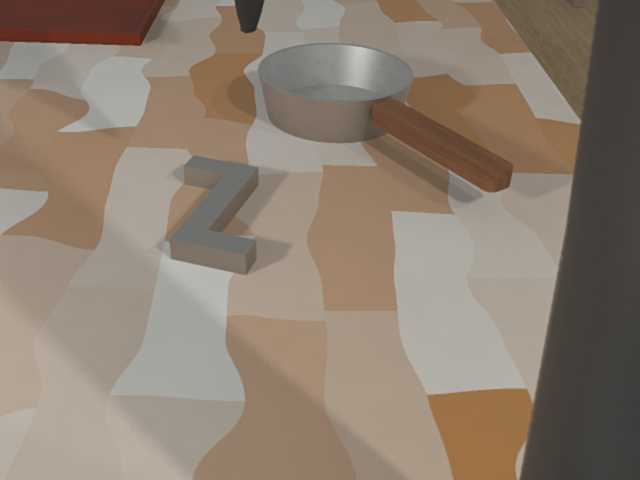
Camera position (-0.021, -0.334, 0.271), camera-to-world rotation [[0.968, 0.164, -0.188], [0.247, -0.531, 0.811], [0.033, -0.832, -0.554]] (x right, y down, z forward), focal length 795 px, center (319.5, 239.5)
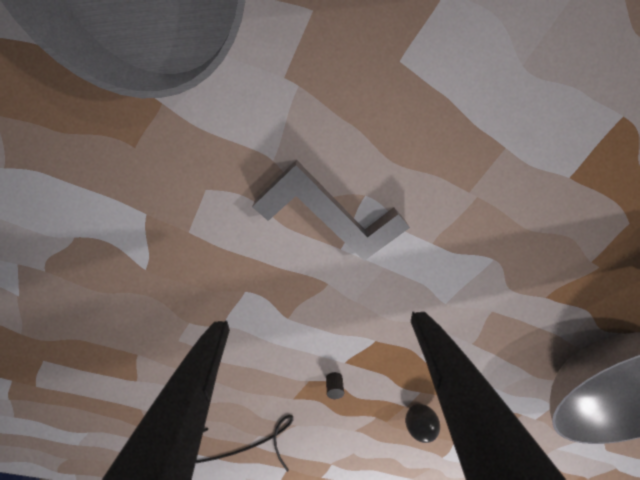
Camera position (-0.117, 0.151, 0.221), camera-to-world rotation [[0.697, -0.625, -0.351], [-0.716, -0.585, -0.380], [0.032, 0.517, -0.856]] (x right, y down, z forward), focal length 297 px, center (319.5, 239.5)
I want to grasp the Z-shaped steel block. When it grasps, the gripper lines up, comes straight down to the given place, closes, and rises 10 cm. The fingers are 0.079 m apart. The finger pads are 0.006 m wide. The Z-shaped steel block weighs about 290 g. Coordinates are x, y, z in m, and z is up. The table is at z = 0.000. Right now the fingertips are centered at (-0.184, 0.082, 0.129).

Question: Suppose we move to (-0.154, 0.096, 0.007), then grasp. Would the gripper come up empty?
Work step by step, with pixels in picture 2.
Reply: Open fingertips: (275, 166) and (383, 161)
Their height above the table: 0.007 m
Way in: clear.
The fingers overlap it by 0.007 m from their tips.
They only catch its edge, so the first finger pushes it aside.
Answer: Yes

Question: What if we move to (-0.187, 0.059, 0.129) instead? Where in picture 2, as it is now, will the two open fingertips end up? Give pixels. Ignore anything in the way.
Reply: (266, 351) and (435, 343)

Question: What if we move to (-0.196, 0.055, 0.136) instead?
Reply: (259, 376) and (430, 368)
